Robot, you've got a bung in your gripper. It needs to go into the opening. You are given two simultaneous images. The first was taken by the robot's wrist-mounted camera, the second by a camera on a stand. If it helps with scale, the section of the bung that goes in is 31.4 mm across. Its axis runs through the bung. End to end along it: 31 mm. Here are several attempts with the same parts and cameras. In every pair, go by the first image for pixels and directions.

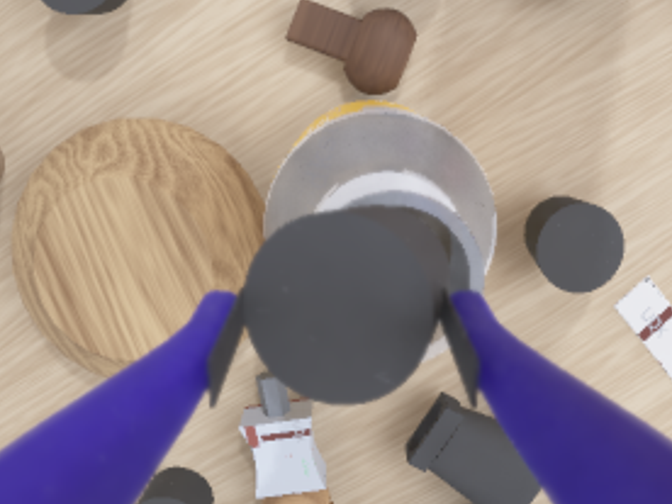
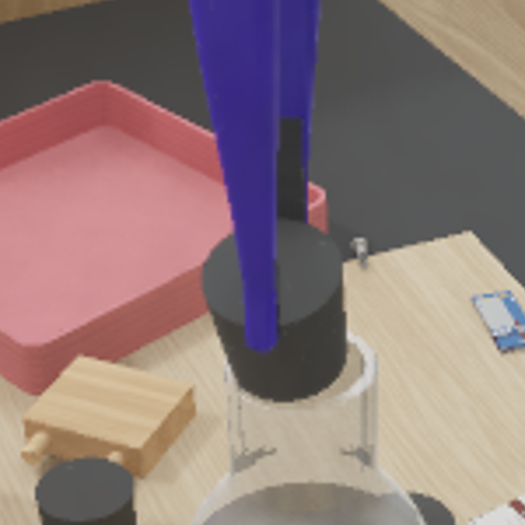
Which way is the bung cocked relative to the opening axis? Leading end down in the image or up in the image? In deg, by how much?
3.0 degrees down
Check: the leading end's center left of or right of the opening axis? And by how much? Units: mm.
3.4 mm left
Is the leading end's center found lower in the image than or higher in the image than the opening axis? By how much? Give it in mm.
2.3 mm higher
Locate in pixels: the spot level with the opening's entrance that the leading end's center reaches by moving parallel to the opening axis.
x=377, y=270
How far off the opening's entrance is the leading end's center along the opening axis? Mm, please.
5.2 mm

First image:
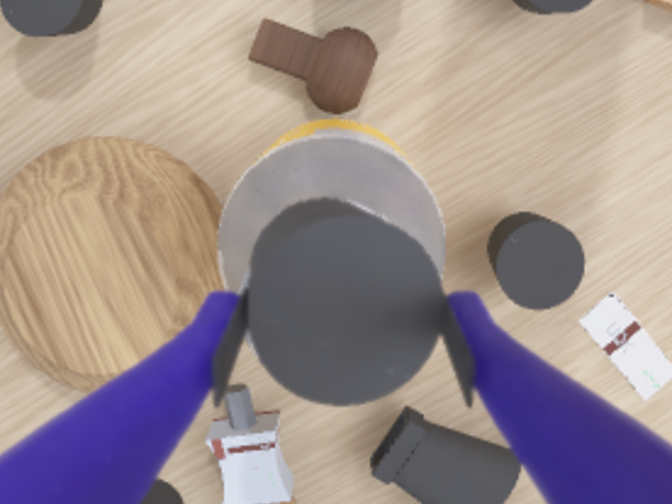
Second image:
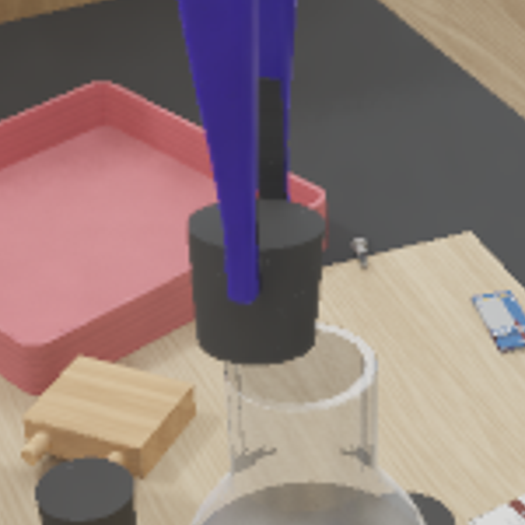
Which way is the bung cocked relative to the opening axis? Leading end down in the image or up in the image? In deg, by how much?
0.6 degrees up
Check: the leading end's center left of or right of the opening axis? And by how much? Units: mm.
0.9 mm left
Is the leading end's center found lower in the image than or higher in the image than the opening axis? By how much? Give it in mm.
10.8 mm higher
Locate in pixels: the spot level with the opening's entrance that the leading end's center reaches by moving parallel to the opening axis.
x=322, y=261
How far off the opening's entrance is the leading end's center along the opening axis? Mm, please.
7.3 mm

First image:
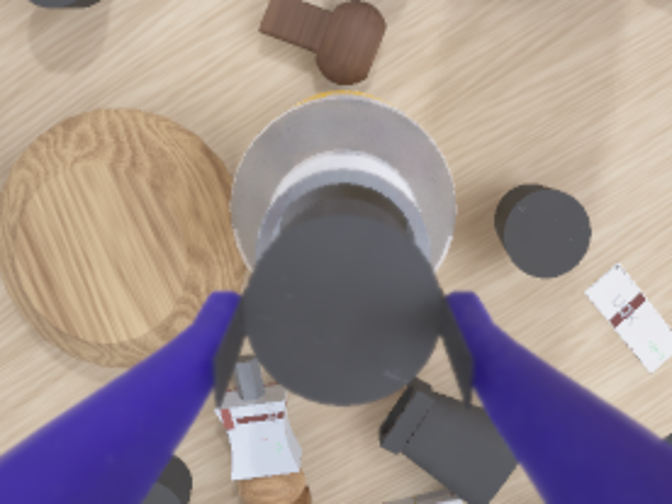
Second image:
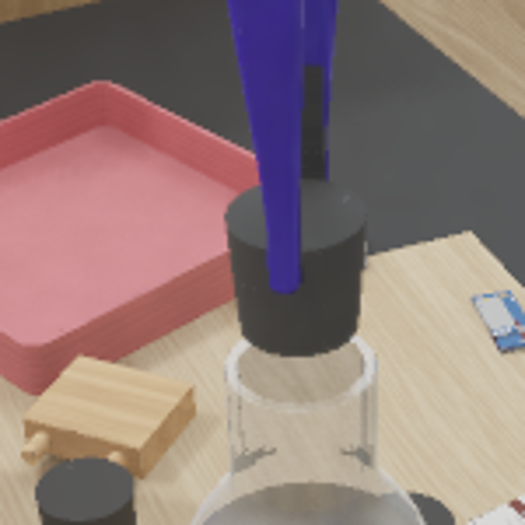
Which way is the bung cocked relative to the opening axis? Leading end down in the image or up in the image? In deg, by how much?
0.0 degrees
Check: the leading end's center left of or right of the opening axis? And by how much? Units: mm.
0.0 mm
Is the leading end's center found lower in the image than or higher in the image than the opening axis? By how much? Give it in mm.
0.0 mm
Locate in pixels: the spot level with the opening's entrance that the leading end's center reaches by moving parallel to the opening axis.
x=343, y=256
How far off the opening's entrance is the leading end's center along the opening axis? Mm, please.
12.6 mm

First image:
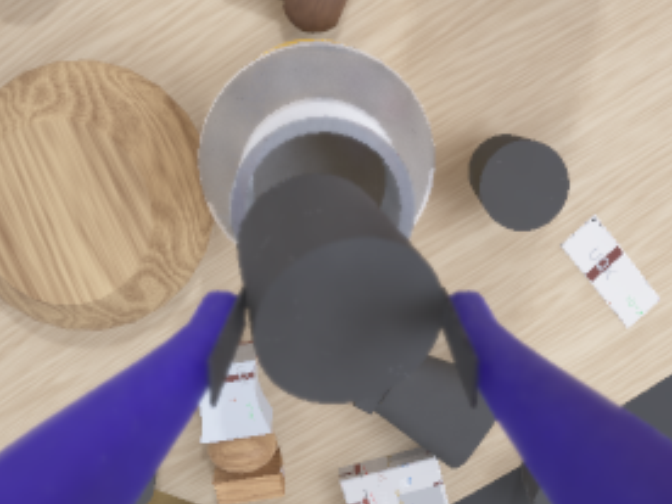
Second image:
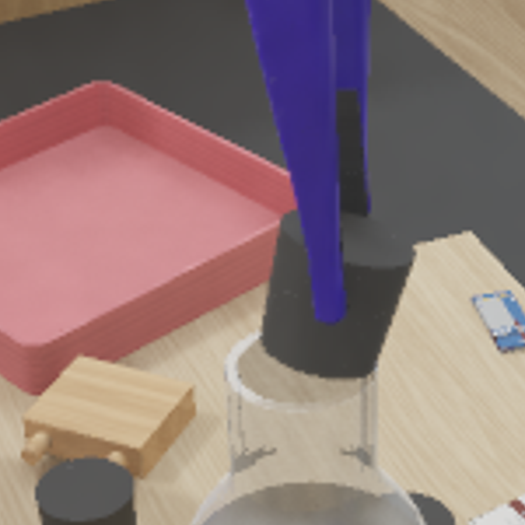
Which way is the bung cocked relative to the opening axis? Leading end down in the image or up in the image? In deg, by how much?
13.2 degrees up
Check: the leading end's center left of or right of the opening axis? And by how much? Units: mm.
2.8 mm left
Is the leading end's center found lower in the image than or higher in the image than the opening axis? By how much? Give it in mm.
4.9 mm lower
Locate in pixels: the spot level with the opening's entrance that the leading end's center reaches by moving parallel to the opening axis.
x=309, y=233
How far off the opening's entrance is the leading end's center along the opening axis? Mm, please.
6.5 mm
